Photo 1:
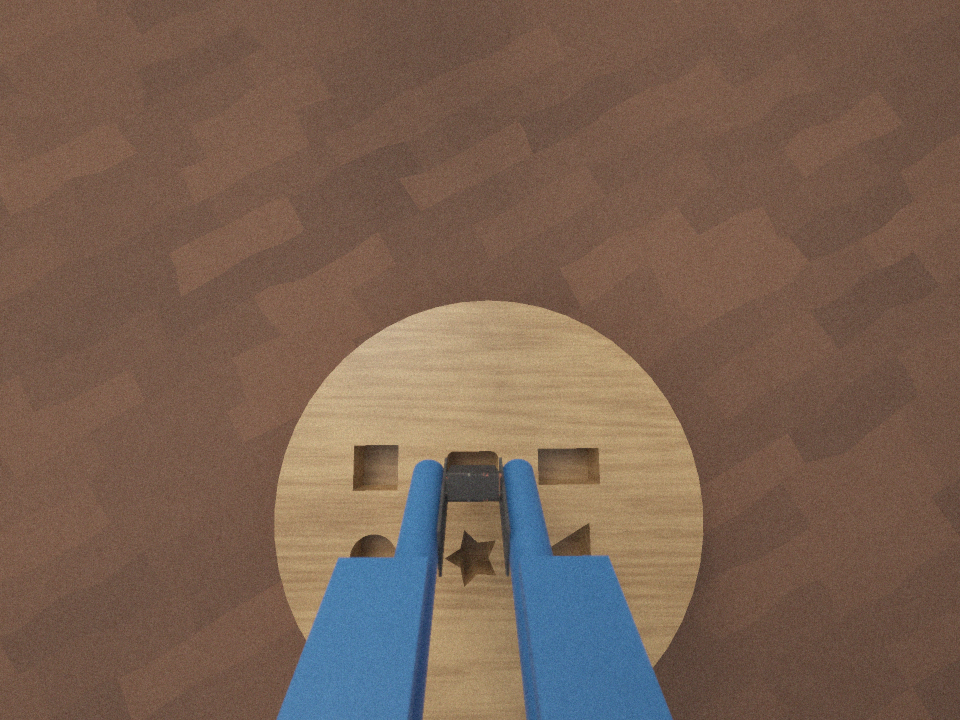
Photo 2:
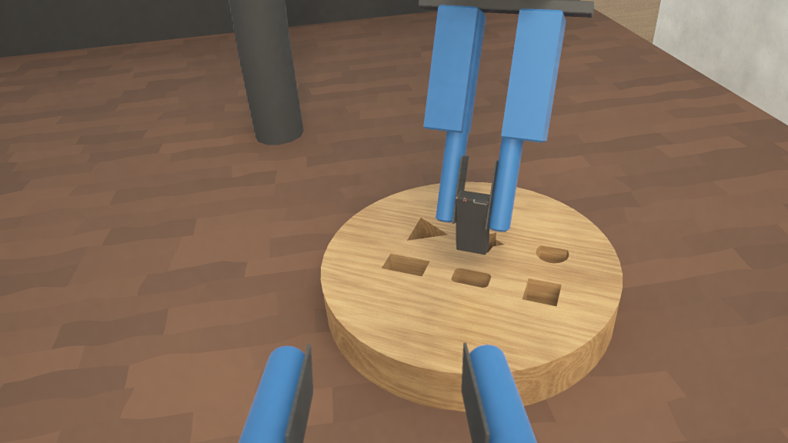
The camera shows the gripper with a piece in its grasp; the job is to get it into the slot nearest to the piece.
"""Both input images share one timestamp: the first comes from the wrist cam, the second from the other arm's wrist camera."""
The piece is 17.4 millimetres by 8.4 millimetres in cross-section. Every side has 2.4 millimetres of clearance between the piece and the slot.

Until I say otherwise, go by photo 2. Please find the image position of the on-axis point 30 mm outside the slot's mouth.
(471, 237)

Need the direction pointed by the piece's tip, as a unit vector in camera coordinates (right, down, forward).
[0.07, 0.82, 0.57]

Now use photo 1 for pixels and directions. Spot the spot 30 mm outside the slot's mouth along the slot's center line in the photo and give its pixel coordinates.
(473, 474)

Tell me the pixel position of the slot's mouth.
(472, 467)

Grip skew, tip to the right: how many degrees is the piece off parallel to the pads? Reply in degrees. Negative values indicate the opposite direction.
-0.5

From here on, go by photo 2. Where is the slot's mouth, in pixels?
(471, 277)

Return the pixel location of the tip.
(472, 248)

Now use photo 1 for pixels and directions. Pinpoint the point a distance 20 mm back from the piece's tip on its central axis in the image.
(473, 481)

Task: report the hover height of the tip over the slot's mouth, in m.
0.0204

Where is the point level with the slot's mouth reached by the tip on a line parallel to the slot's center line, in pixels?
(472, 471)

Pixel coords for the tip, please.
(472, 476)

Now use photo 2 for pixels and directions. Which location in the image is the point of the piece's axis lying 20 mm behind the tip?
(473, 220)

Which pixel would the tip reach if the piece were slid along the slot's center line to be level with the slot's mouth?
(472, 276)

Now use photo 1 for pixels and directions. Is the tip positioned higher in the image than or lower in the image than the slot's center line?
lower

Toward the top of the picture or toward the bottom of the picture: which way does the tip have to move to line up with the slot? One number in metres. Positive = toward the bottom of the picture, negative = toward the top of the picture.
-0.0017

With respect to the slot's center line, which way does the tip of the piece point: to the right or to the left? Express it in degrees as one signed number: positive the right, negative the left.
0.0

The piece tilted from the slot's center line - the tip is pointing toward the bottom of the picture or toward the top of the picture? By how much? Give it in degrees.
0.3 deg down

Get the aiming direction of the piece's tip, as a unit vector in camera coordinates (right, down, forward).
[-0.02, 0.15, 0.99]

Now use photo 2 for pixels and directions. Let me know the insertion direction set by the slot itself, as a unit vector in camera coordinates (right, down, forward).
[0.07, 0.82, 0.57]
